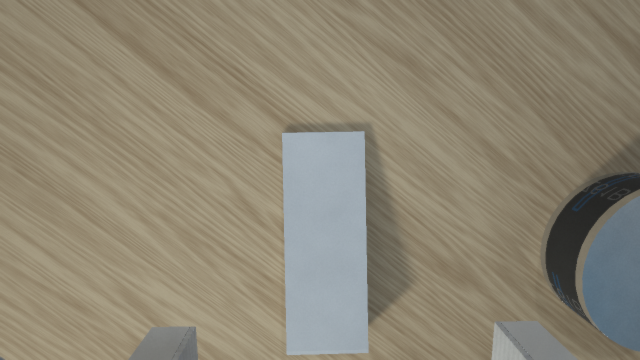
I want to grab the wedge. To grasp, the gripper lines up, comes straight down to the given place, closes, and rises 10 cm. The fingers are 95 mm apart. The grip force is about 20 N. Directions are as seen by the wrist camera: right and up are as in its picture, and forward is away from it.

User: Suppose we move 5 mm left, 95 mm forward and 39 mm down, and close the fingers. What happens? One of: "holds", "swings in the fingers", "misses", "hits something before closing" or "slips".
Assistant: holds
